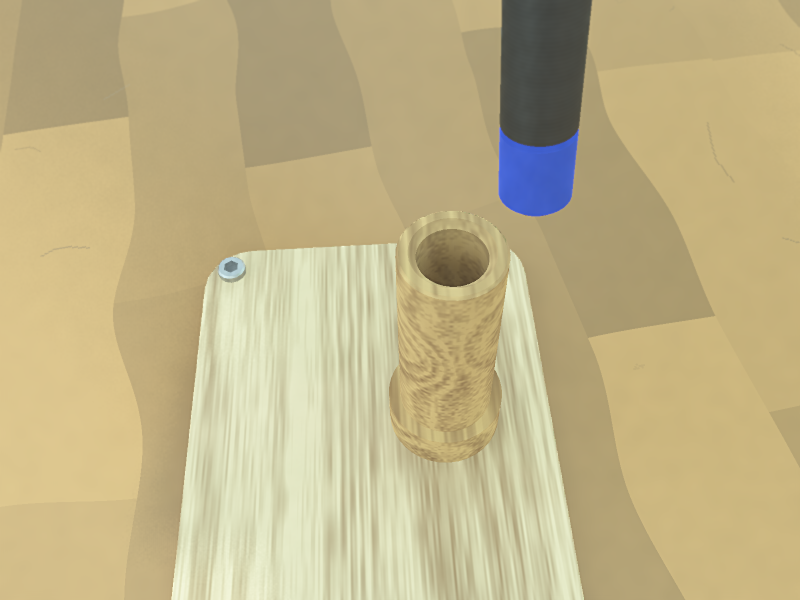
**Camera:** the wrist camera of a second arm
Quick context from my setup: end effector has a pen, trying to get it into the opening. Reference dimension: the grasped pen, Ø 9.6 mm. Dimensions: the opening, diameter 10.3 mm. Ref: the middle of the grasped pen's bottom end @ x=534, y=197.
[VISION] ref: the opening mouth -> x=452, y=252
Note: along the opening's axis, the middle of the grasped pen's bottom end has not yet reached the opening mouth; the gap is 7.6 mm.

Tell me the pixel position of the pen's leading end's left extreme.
x=506, y=196
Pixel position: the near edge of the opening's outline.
x=448, y=281
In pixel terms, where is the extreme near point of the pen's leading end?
x=533, y=216
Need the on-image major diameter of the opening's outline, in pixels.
75 px
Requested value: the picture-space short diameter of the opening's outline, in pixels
58 px
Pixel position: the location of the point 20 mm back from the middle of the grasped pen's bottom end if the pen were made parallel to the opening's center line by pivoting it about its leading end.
x=555, y=75
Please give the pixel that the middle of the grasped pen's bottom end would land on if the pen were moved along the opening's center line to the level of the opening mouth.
x=528, y=234
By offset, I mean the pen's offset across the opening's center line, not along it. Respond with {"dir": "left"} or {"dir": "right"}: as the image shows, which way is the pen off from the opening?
{"dir": "right"}
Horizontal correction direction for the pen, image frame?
left
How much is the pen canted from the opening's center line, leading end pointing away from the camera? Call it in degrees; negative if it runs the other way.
-6.1
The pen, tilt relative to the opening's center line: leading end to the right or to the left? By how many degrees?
right, 4.2°
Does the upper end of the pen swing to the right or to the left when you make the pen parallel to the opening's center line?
right
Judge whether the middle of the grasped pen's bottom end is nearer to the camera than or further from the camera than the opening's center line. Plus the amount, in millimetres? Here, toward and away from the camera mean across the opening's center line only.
further, 4.6 mm
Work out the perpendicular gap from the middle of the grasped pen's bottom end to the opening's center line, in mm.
11.1 mm
